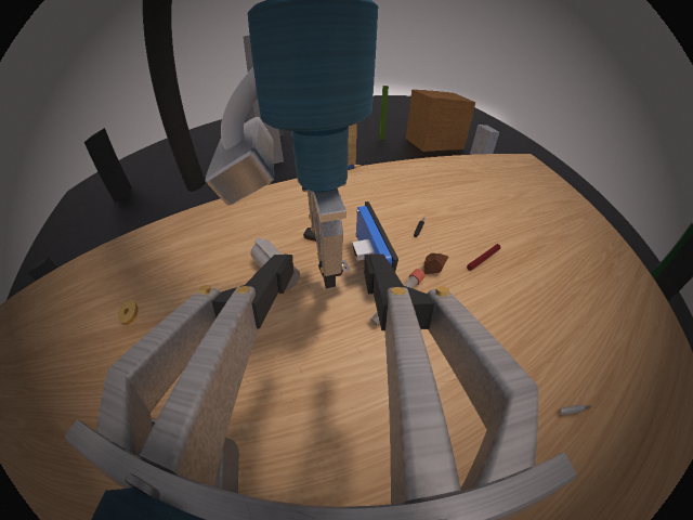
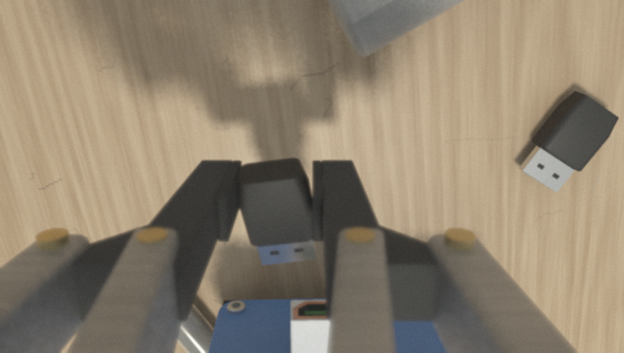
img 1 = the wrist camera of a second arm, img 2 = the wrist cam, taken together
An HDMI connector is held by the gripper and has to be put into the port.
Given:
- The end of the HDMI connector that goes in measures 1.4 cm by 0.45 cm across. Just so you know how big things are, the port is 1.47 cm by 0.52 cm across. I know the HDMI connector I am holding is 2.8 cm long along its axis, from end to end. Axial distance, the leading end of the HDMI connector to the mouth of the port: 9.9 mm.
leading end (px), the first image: [347, 266]
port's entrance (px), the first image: [354, 251]
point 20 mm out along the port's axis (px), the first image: [335, 255]
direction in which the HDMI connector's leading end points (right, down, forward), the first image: [0.88, -0.09, 0.48]
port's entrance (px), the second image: [327, 309]
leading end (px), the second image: [289, 256]
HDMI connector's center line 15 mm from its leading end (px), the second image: [279, 214]
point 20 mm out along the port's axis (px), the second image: [328, 237]
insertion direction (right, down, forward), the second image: [0.00, 0.94, 0.34]
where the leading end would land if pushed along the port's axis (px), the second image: [290, 289]
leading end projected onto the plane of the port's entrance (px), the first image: [356, 264]
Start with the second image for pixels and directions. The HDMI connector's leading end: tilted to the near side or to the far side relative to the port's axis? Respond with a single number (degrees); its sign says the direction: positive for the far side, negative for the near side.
19
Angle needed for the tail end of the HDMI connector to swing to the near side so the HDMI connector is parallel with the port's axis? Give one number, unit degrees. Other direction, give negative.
-19
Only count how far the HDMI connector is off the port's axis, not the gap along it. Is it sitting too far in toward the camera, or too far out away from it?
Too far out away from it
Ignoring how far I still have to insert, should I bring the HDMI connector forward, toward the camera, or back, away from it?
I should bring it forward.
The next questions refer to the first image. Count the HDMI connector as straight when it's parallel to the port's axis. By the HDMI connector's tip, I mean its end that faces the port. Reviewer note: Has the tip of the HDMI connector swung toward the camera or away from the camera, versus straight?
The tip has swung 20° away from the camera.
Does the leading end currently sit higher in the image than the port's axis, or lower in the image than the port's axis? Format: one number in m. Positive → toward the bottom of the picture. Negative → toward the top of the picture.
0.013
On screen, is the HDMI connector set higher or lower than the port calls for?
lower
